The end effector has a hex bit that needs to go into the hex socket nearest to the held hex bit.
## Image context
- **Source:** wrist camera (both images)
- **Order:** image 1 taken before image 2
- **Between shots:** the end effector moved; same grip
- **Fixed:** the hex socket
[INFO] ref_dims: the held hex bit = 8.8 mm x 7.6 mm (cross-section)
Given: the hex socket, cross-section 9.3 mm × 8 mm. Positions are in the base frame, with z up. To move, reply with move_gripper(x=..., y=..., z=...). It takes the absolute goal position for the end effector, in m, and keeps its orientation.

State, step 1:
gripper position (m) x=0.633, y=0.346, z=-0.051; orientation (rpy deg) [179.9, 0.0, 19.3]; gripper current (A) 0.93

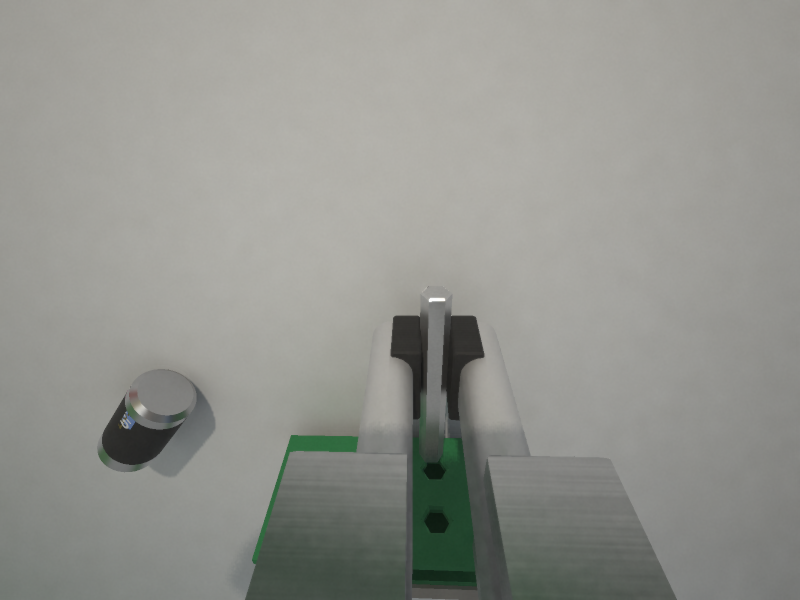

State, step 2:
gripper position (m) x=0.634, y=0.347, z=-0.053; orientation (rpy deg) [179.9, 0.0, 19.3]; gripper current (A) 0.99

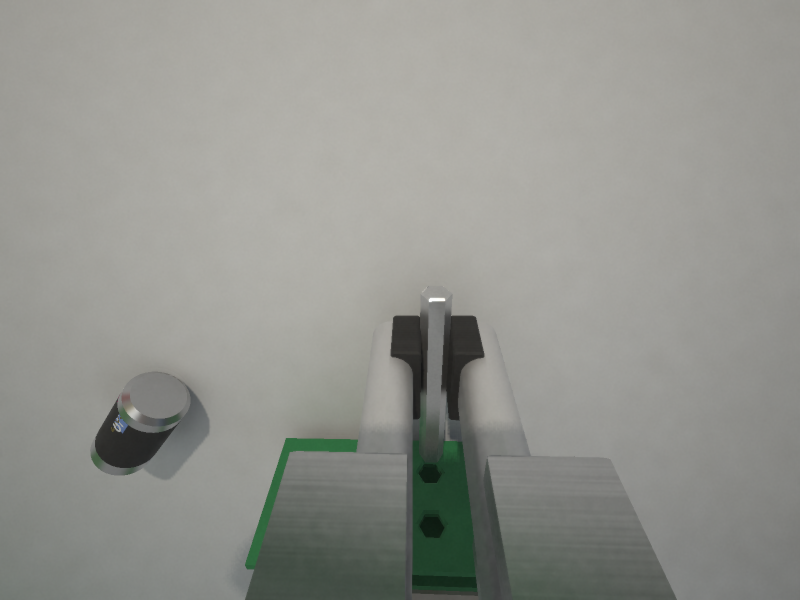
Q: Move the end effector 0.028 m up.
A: move_gripper(x=0.634, y=0.347, z=-0.025)

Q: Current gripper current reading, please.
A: 0.99 A
